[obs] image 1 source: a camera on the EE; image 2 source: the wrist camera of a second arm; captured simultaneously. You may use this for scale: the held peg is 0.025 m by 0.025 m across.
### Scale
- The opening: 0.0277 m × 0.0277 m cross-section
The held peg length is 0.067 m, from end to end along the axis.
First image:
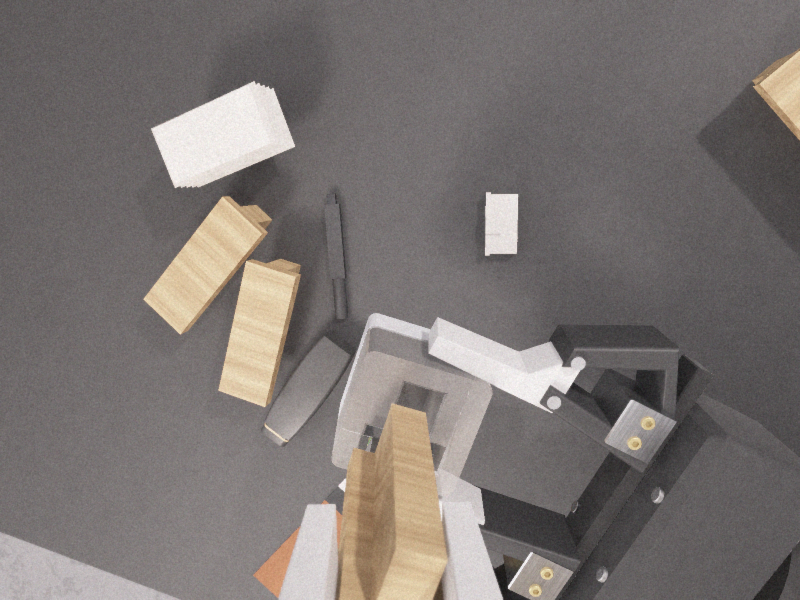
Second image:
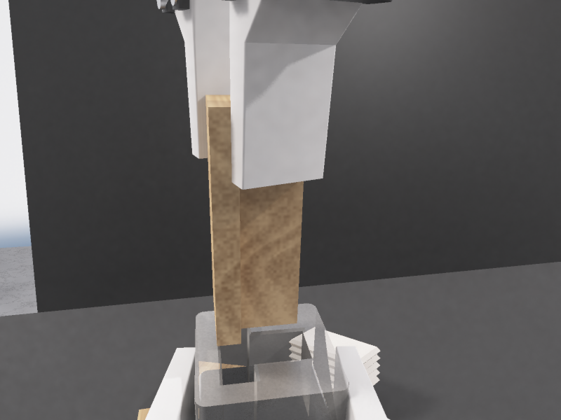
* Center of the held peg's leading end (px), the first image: (396, 442)
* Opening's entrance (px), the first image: (410, 426)
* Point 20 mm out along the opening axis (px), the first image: (413, 458)
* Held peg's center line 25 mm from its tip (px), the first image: (398, 488)
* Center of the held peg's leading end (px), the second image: (254, 316)
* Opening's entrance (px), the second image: (264, 346)
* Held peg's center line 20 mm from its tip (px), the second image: (254, 260)
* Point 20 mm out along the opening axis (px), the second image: (265, 291)
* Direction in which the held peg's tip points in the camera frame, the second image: [-0.02, 0.93, 0.36]
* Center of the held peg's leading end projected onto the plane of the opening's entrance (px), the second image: (254, 338)
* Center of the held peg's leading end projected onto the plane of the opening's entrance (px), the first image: (396, 429)
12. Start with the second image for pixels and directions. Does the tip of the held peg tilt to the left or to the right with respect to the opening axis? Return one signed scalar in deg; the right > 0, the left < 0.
0
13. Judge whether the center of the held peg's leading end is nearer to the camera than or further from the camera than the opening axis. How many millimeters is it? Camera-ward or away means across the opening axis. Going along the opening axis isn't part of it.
Further, 3.8 mm
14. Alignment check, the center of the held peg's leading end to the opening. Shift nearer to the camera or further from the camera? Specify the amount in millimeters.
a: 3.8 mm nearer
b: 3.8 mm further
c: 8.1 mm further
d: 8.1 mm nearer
a
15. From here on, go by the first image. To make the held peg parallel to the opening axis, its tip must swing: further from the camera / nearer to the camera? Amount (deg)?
0°
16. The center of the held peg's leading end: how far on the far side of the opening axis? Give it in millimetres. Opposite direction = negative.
0.9
